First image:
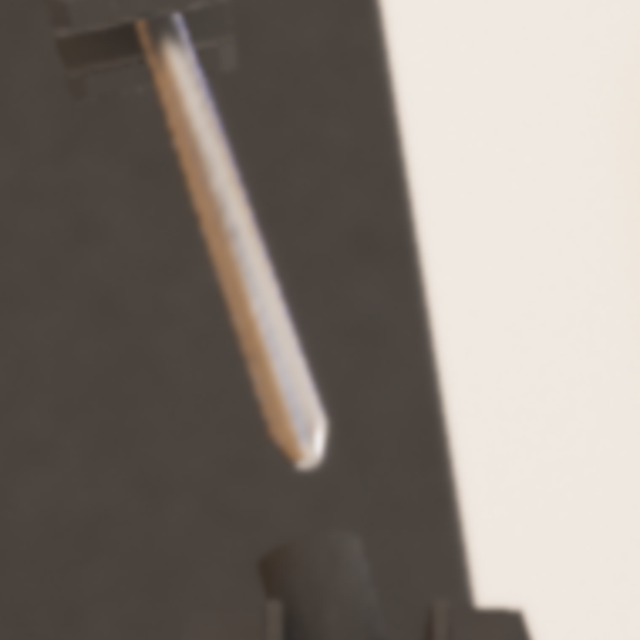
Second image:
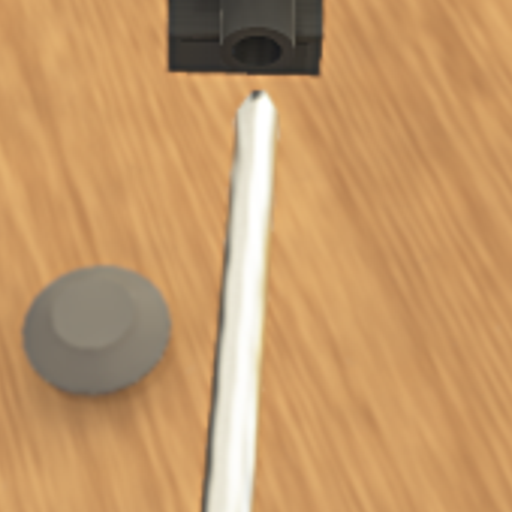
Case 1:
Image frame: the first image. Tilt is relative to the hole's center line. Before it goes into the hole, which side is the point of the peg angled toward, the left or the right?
It's angled toward the right.
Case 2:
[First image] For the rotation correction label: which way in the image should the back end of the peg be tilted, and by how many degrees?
Right, 3.6°
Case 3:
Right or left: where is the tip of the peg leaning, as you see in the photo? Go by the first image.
right
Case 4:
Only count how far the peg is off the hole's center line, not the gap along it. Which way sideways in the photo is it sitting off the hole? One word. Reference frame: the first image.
right
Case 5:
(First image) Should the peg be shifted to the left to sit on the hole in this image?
Yes
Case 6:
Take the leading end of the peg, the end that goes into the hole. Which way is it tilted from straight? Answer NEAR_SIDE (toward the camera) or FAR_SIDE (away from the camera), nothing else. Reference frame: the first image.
NEAR_SIDE
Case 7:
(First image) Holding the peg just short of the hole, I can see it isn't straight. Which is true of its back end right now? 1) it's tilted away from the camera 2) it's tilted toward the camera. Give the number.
1
